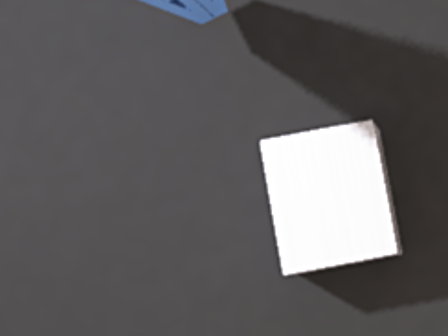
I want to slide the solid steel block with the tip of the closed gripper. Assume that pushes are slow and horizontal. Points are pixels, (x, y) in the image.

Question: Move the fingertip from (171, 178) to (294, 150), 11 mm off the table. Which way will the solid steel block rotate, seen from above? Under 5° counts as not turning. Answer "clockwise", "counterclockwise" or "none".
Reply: clockwise
